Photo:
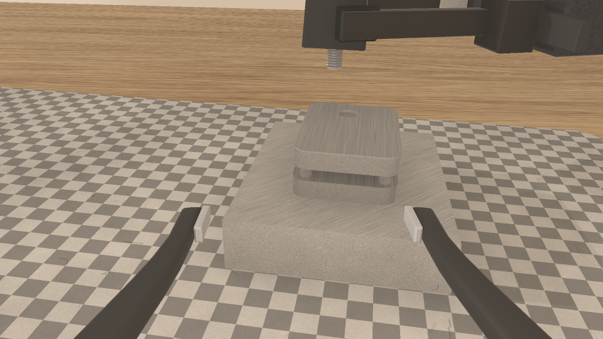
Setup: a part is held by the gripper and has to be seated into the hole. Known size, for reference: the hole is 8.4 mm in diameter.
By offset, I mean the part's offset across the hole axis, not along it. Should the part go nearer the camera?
Yes
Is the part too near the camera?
No
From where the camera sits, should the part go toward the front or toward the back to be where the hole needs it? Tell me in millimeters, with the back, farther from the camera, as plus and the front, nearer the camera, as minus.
-24.9 mm
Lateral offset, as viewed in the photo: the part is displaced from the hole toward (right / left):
Left
